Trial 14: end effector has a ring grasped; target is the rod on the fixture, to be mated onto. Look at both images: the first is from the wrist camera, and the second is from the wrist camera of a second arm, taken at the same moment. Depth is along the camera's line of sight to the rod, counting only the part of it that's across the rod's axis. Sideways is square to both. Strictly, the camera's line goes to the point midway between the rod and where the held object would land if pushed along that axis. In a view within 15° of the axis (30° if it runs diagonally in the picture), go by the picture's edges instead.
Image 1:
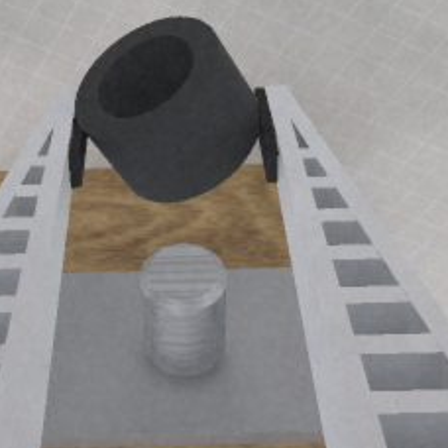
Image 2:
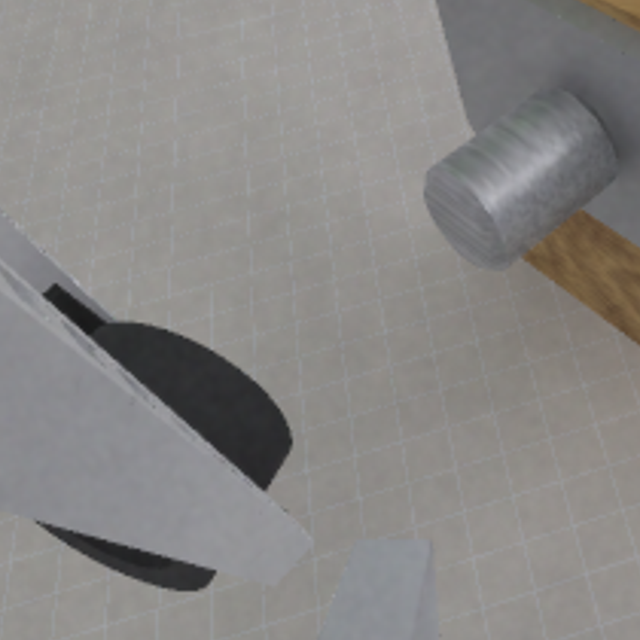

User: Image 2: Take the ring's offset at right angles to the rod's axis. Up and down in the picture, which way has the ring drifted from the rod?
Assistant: Up
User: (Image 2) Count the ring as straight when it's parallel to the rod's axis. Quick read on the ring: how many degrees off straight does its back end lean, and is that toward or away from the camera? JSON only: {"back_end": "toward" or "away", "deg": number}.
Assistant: {"back_end": "toward", "deg": 19.1}
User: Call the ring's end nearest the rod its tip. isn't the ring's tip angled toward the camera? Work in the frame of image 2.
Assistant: no
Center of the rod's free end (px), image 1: [183, 271]
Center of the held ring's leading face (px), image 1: [191, 139]
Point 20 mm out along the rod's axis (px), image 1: [181, 213]
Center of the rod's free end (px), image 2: [456, 227]
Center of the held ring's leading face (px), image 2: [191, 395]
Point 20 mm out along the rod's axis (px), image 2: [355, 304]
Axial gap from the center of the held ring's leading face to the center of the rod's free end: 45.6 mm
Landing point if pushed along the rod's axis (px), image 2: [443, 207]
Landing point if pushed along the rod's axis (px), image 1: [193, 282]
